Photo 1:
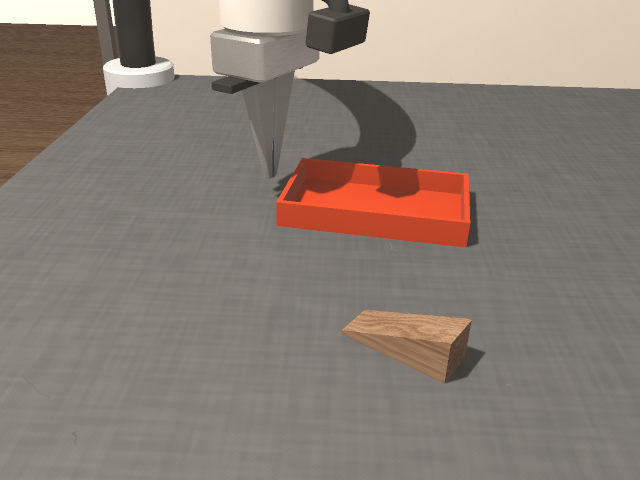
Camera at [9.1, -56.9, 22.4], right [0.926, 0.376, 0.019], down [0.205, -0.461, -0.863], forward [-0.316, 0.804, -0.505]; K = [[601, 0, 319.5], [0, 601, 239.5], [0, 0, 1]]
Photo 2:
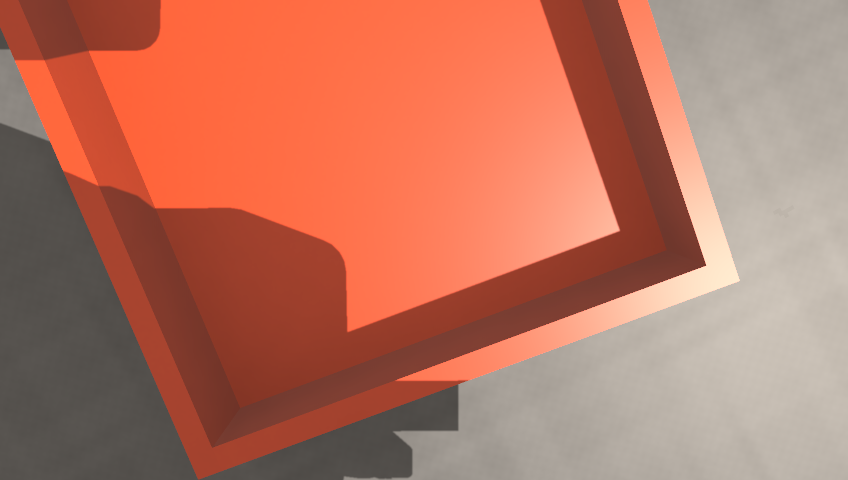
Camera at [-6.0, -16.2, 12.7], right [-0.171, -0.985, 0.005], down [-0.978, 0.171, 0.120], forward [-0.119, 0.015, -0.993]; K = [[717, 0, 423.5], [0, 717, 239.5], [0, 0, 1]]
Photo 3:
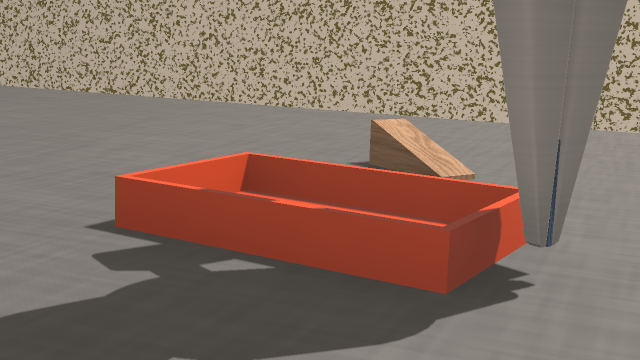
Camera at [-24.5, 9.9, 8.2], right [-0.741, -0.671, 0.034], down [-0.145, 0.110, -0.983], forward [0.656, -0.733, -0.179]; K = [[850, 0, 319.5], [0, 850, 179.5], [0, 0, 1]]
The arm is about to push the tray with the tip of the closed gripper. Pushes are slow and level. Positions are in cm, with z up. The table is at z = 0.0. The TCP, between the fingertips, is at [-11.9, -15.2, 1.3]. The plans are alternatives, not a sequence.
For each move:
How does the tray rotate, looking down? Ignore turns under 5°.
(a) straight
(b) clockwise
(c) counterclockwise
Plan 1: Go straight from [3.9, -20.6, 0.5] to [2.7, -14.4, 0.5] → c
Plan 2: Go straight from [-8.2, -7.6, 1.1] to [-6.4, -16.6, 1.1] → c
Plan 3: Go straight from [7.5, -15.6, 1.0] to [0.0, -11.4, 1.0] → c
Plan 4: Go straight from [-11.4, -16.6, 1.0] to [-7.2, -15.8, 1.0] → a
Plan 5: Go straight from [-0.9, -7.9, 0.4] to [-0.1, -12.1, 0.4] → b
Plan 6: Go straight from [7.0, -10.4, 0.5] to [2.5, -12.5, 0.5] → a
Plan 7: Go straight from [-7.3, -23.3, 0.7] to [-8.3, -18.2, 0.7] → b
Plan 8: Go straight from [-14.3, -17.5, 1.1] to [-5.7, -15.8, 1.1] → a
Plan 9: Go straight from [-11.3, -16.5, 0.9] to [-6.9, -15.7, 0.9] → a
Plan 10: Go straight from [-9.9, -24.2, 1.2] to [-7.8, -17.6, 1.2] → b
